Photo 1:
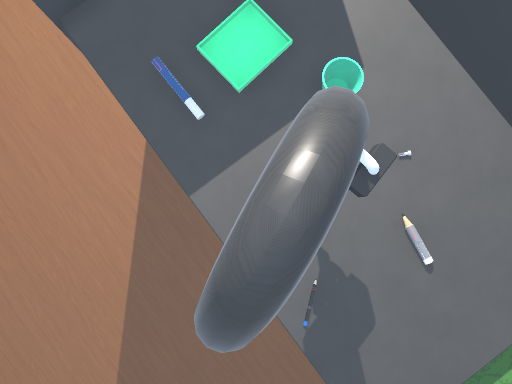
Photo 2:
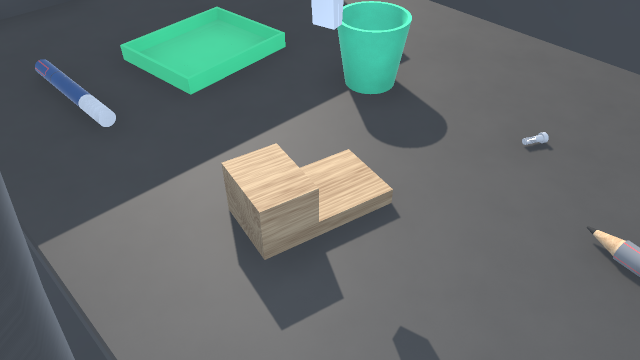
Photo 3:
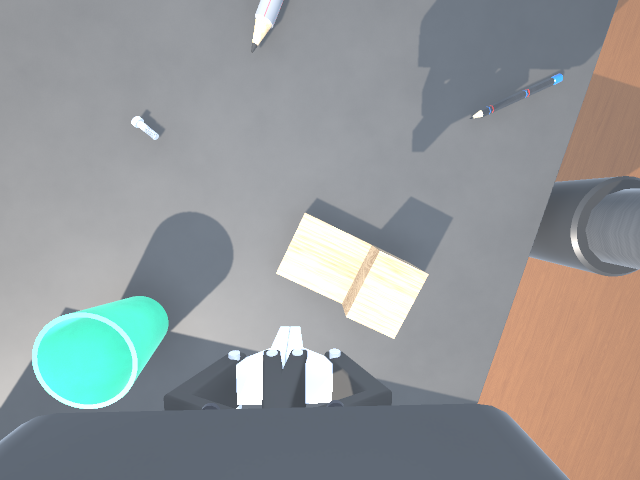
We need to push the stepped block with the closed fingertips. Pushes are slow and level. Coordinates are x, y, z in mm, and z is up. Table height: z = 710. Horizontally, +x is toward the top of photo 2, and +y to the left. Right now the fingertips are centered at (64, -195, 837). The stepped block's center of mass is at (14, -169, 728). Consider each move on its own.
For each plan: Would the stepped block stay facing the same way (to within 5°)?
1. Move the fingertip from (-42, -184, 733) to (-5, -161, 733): No
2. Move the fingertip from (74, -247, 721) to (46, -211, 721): Yes
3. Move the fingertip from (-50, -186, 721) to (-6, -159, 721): No
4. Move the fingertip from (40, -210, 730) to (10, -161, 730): Yes
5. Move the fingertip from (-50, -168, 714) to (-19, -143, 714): No
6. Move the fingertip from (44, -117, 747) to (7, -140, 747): No
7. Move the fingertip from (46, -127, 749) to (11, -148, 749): No
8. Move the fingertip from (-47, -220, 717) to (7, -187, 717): No
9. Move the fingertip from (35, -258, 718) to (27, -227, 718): Yes
